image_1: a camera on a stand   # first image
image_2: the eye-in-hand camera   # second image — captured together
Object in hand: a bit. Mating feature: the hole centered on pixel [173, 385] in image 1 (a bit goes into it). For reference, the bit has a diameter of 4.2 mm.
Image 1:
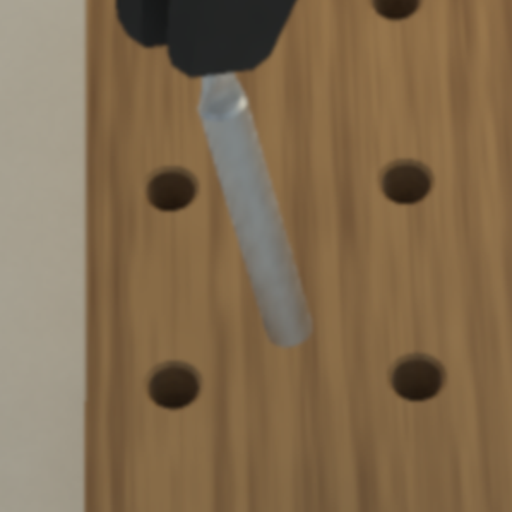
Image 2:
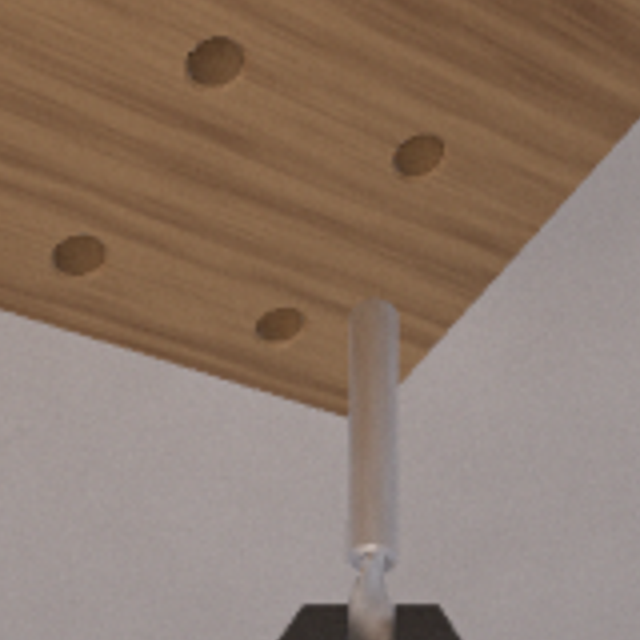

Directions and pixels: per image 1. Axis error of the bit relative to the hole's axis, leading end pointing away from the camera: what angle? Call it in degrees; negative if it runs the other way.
-13
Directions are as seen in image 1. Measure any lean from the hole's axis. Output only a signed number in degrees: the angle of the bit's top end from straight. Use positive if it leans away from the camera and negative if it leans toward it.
13
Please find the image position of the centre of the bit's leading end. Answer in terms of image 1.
[290, 333]
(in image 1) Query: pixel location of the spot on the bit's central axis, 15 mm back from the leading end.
[254, 212]
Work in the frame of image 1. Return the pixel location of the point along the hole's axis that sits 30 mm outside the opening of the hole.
[159, 192]
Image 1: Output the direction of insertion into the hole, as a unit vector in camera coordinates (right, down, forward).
[-0.02, 0.56, 0.83]
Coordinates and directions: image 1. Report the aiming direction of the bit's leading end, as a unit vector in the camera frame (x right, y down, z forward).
[0.19, 0.71, 0.68]
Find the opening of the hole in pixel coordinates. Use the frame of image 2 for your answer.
[281, 328]
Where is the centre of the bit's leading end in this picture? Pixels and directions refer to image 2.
[374, 311]
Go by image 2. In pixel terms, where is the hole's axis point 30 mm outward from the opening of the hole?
[367, 568]
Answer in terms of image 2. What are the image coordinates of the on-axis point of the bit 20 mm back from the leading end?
[372, 485]
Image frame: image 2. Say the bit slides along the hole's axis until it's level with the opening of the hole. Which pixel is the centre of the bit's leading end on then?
[349, 250]
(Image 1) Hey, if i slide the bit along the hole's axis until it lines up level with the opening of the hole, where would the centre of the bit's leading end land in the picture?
[292, 384]
